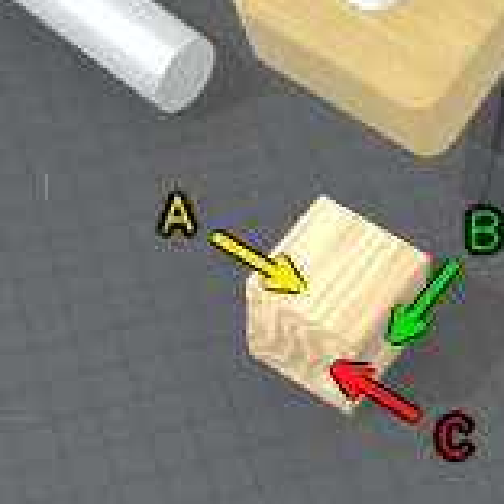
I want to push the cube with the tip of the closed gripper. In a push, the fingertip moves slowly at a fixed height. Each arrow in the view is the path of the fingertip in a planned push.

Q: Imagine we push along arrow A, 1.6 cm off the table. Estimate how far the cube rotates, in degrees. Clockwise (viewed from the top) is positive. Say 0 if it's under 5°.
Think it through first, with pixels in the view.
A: The push goes from (217, 237) to (296, 284).
In the view, it goes mostly right.
The center of mass is at (336, 306).
The push's line passes through the center of mass.
Pushing right, through the center of mass, slides it with almost no turn.
Answer: 0
